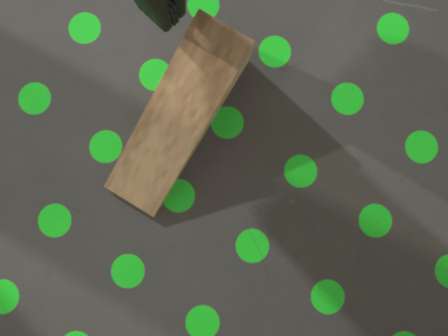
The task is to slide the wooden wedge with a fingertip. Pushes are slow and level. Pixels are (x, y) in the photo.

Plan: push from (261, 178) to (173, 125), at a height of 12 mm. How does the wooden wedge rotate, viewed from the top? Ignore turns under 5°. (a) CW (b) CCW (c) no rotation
a
